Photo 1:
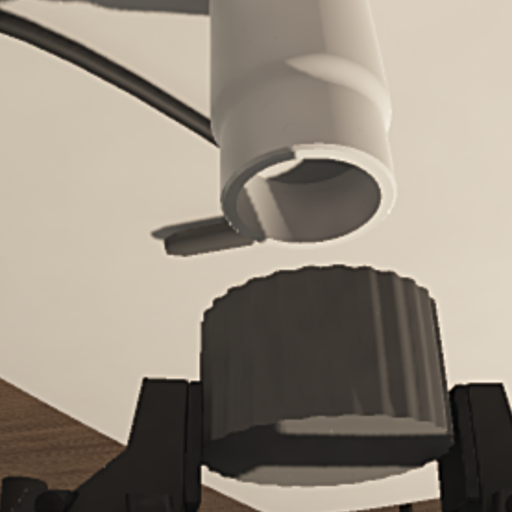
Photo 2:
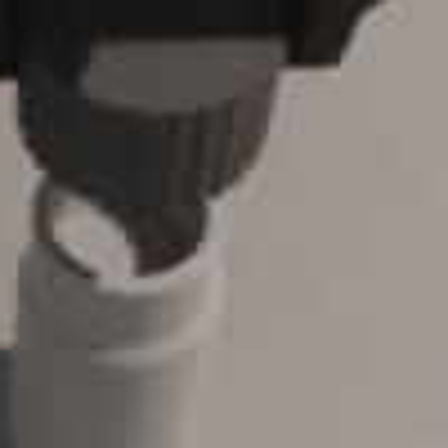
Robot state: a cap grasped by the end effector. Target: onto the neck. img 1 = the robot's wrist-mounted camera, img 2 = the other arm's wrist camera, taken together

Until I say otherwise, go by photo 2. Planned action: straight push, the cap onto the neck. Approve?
Yes. It's lined up and straight, so push it straight on.
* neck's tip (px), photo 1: [309, 203]
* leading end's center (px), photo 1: [319, 324]
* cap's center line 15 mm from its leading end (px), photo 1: [323, 401]
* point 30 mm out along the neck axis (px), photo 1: [319, 338]
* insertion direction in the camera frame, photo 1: [0.03, -0.80, 0.59]
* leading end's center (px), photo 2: [141, 113]
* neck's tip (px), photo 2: [129, 212]
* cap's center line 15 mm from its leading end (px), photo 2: [149, 54]
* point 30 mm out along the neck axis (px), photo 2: [143, 105]
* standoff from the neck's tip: 27.5 mm
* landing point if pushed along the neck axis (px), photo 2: [129, 210]
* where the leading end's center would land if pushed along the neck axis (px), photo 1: [309, 202]
